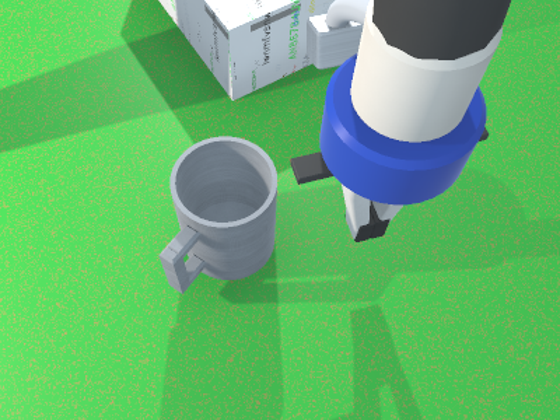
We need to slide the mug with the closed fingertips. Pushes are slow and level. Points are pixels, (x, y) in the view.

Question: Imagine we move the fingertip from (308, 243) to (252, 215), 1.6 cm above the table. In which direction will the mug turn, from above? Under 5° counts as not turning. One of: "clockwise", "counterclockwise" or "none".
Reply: counterclockwise
